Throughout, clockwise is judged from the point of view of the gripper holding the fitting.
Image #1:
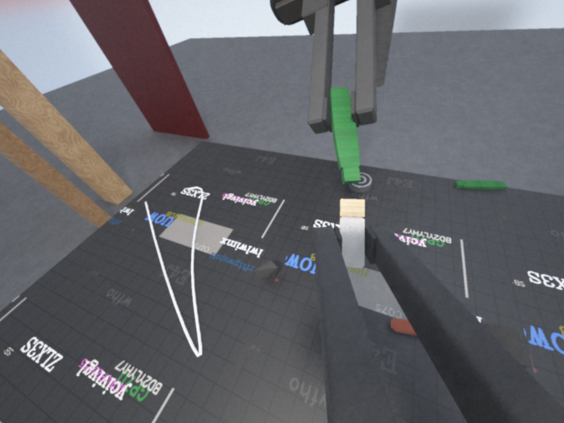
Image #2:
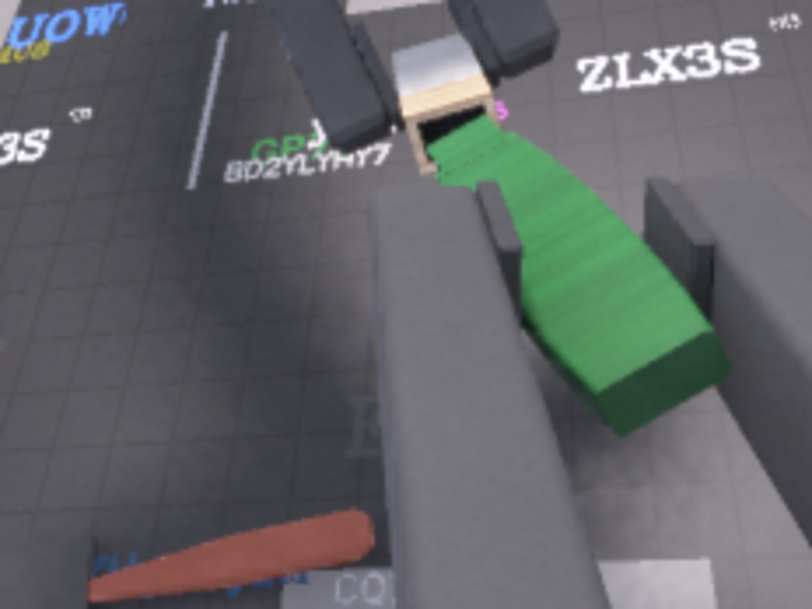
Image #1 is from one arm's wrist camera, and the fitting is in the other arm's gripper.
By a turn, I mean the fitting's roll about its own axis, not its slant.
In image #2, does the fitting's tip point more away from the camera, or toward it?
away
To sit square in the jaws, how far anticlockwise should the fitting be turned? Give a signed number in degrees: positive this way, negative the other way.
-26.8
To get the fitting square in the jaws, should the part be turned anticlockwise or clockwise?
clockwise
